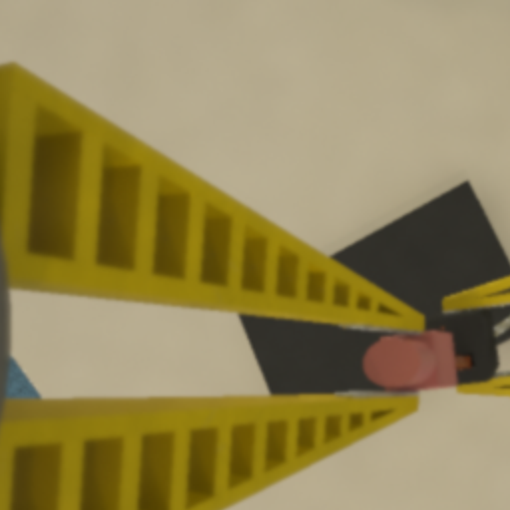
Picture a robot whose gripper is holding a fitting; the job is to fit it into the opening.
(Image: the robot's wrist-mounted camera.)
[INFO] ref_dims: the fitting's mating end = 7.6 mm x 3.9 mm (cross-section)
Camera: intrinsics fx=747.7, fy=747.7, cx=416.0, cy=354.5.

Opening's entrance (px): [461, 361]
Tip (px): [460, 363]
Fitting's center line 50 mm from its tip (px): [421, 363]
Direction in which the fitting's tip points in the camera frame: [0.27, 0.01, 0.96]
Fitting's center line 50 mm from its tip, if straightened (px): [427, 401]
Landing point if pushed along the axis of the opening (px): [461, 361]
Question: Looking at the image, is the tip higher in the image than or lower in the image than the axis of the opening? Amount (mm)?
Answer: Lower, 0.2 mm
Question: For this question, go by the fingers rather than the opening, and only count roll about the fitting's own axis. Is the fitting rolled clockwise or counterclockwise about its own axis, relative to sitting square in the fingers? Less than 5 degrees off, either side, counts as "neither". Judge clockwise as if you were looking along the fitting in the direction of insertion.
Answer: Counterclockwise
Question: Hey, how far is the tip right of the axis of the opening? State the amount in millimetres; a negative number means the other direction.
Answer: 0.0
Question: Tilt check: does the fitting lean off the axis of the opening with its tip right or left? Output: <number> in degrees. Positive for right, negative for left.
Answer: 2
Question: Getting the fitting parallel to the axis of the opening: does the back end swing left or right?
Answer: Right
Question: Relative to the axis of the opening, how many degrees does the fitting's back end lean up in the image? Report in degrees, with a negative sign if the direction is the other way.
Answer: 12
